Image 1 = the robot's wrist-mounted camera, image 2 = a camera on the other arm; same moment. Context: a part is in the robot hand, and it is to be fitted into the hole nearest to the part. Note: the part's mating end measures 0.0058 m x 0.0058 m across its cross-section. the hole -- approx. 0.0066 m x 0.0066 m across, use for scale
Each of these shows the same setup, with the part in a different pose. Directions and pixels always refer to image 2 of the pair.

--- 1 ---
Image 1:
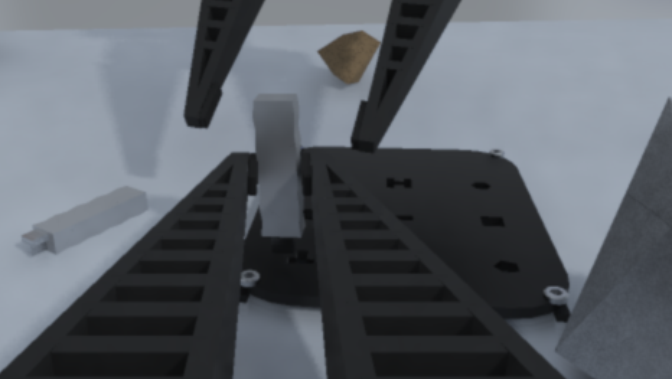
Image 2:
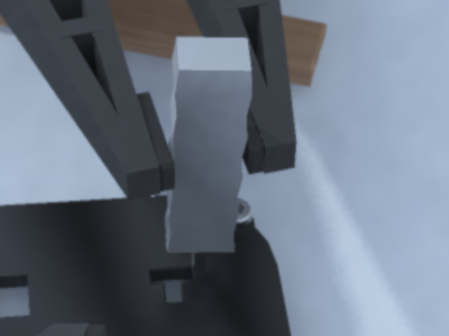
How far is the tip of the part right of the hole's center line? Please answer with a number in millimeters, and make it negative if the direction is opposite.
3.8

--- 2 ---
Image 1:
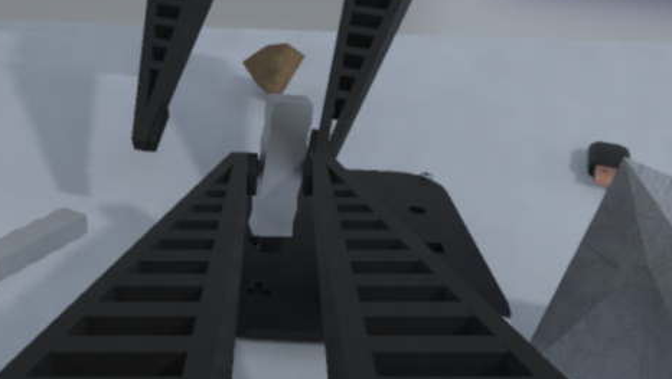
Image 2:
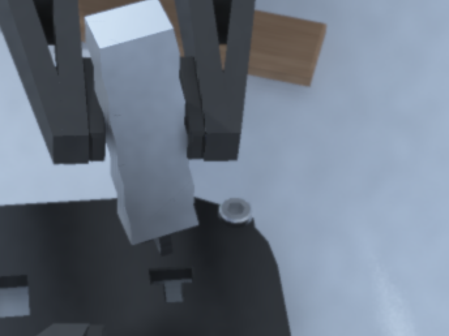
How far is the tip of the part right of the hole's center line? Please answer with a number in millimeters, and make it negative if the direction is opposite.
-1.8

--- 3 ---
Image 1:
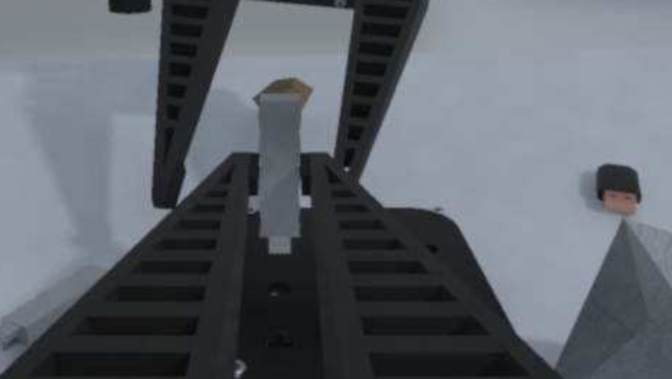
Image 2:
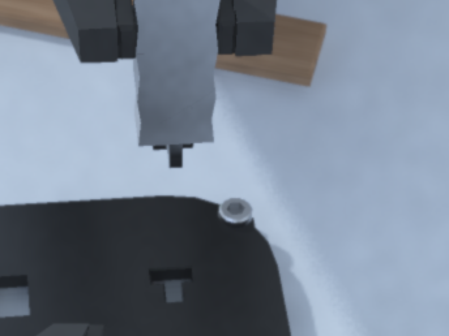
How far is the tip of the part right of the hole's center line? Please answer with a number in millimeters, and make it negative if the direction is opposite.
0.0
